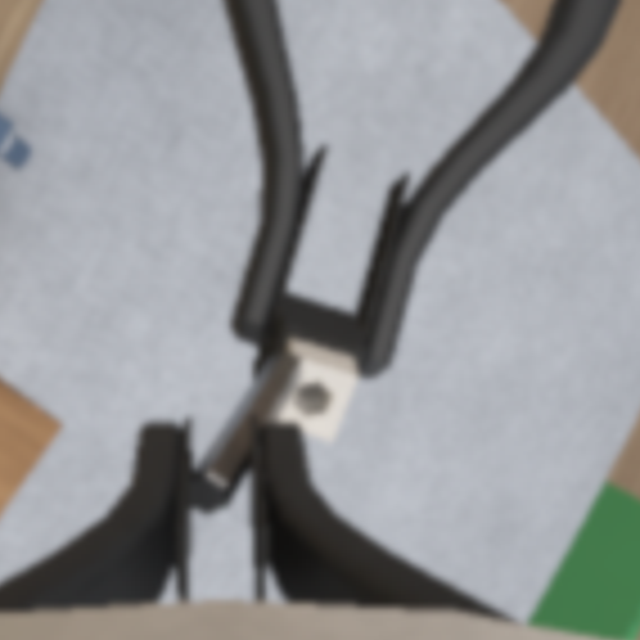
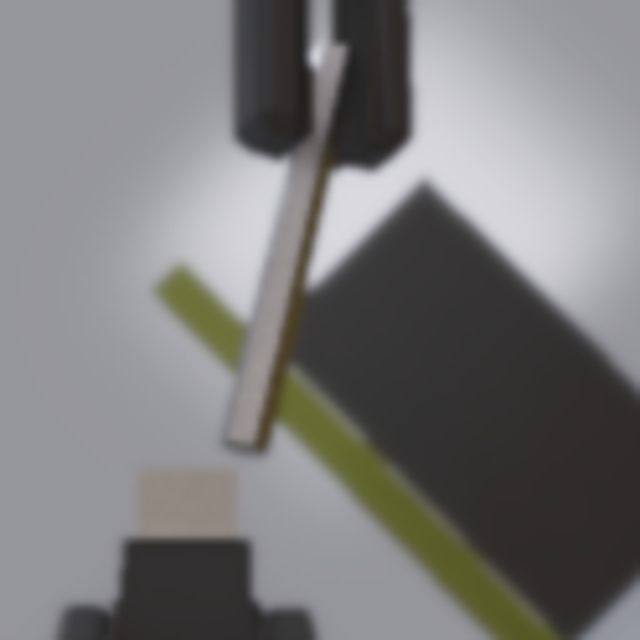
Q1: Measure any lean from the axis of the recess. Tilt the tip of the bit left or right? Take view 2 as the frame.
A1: Right
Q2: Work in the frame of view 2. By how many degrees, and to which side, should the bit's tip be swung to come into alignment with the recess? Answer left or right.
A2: 13 degrees, right
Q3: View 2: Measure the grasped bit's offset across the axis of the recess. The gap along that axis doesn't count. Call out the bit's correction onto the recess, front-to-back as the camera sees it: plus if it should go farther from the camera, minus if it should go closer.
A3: +4 mm
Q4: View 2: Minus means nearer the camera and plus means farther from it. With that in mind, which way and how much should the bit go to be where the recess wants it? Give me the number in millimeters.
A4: +4 mm
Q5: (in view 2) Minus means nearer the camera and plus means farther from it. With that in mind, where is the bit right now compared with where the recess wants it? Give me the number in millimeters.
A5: -4 mm
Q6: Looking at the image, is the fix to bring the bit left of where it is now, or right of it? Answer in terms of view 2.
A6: The fix is to bring it left.
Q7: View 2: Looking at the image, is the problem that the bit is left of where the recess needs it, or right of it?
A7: It's right of it.
